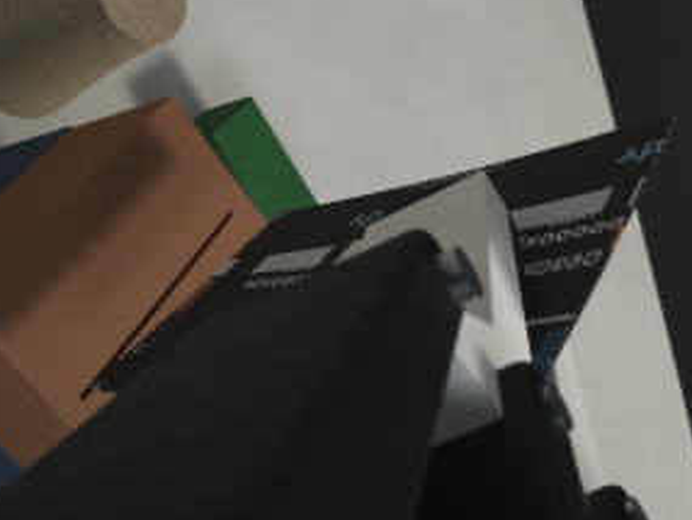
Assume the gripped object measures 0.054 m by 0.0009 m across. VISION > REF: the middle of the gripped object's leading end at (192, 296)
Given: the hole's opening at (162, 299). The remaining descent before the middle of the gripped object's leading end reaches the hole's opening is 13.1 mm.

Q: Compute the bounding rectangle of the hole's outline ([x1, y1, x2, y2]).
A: [82, 213, 231, 397]

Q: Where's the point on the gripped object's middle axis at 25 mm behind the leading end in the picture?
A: (283, 288)

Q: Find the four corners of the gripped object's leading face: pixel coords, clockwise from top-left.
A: (93, 381), (274, 216), (277, 220), (97, 385)

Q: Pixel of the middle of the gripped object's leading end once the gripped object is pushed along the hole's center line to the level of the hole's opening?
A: (148, 300)

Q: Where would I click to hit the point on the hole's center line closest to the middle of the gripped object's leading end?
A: (207, 295)

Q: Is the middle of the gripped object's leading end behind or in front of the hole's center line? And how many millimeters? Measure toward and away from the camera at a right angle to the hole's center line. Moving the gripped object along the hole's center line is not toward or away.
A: 3.3 mm in front

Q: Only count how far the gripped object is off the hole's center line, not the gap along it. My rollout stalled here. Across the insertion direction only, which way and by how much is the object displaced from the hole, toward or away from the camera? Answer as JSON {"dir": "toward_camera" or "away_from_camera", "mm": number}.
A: {"dir": "toward_camera", "mm": 3.3}

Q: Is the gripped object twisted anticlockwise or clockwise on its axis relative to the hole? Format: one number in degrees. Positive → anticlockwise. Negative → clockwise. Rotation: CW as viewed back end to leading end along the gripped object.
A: -7

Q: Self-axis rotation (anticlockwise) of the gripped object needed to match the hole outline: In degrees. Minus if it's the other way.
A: 7

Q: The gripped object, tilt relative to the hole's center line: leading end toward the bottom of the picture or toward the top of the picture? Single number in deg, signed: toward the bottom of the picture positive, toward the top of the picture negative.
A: -1

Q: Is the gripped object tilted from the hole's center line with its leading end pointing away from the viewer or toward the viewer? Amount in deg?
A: 5° away

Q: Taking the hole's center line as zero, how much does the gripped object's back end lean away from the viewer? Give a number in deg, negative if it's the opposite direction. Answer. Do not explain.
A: -5
